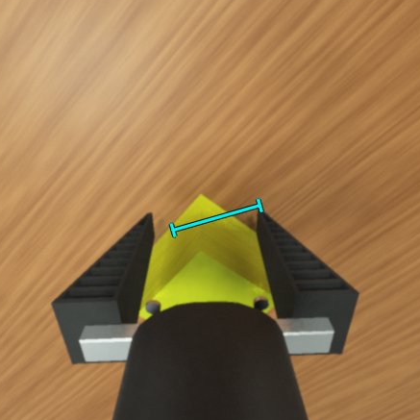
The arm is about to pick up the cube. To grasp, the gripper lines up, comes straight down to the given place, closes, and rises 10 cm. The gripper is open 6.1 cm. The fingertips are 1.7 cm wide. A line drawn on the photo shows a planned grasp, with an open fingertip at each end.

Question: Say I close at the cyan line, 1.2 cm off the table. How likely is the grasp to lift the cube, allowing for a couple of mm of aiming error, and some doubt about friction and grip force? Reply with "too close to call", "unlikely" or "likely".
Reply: unlikely
